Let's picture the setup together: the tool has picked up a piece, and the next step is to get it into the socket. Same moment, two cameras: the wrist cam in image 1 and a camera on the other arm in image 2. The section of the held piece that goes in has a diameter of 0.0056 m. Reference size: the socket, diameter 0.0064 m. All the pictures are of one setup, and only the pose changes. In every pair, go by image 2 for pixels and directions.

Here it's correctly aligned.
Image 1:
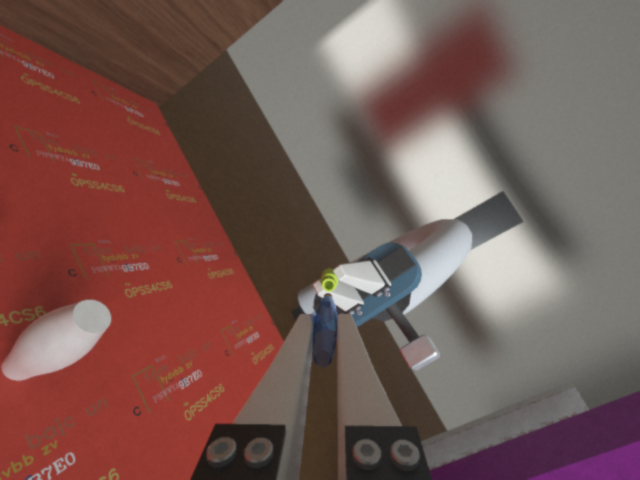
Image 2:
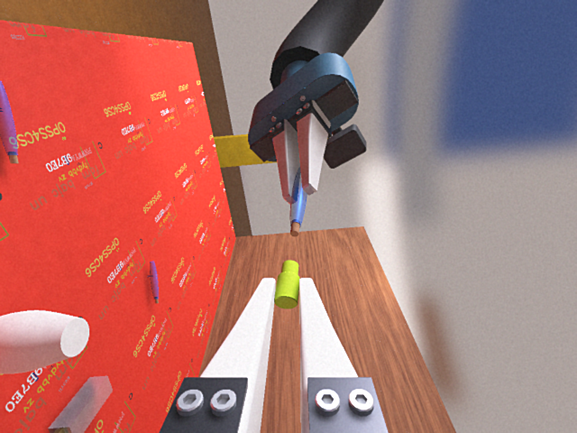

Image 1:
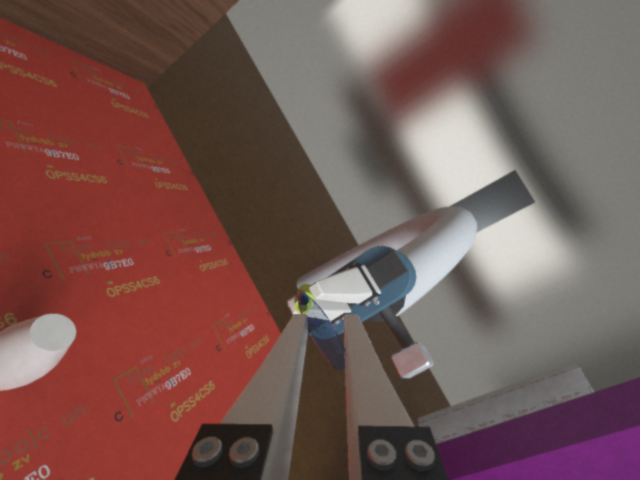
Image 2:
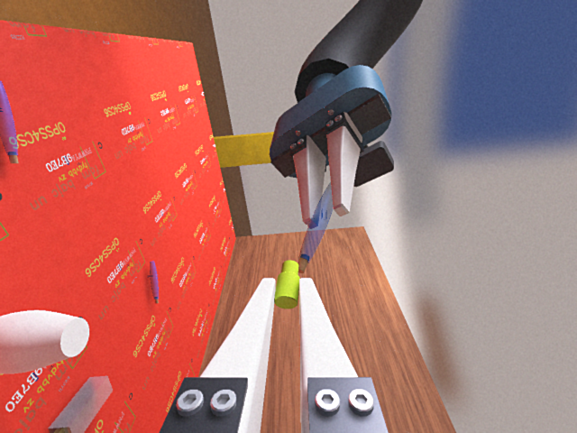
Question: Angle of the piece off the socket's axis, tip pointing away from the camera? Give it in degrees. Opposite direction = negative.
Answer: 13
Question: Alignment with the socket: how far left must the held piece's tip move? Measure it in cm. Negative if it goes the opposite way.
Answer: 0.56
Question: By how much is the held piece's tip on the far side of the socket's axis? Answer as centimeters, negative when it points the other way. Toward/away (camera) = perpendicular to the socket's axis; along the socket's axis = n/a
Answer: 0.75
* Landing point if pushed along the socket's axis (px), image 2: (299, 274)
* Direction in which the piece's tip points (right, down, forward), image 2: [-0.36, 0.77, -0.53]

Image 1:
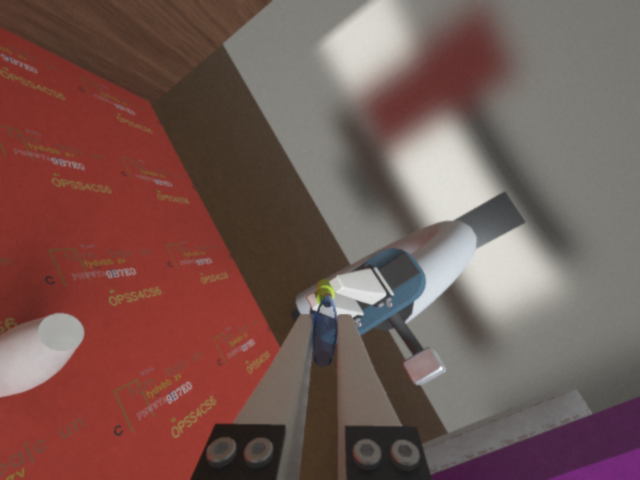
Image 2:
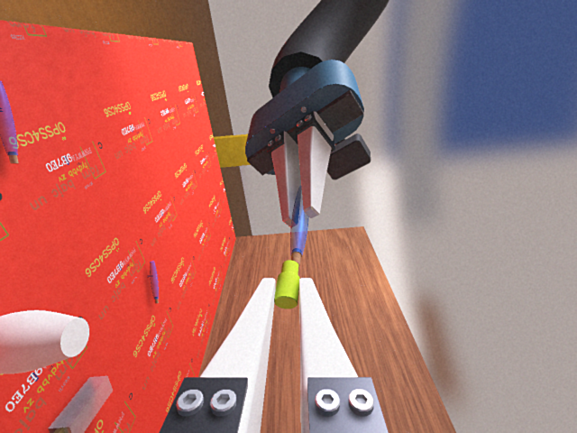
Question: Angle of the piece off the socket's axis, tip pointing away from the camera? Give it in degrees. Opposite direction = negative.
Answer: 0
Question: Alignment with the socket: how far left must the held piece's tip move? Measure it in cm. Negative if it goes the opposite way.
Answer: 0.27
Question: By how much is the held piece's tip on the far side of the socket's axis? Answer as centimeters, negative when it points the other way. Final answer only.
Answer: -0.05
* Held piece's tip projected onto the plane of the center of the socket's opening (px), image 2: (295, 265)
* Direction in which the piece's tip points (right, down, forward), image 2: [-0.09, 0.68, -0.73]
